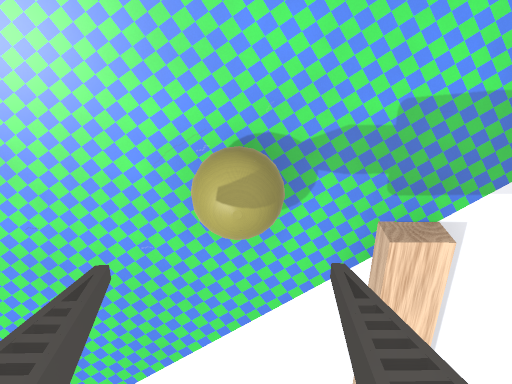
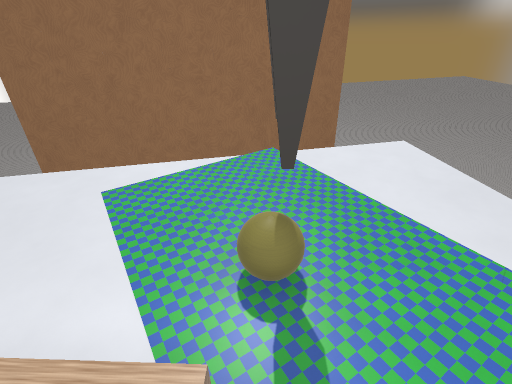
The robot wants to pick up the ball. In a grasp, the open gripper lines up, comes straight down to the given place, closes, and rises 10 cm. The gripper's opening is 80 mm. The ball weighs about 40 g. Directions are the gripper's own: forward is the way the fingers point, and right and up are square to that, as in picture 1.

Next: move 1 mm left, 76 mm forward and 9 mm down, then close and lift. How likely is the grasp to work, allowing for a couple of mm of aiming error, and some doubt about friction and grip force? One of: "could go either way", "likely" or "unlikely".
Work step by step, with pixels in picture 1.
Open fingertips: (151, 200) and (302, 199)
Their height above the table: 31 mm
Way in: clear.
The fingers overlap it by 19 mm from their tips.
Width at the pads: 48 mm
Once gripped, the pads press on it about 10° from head-on.
Weight: about 40 g
Center of mass: (238, 193), 1 mm horizontally from the middle of where it's gripped
The pads can hold that.
Answer: likely

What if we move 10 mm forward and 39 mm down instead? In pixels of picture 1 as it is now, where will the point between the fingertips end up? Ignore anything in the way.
(225, 334)

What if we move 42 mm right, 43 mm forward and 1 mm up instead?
(318, 213)
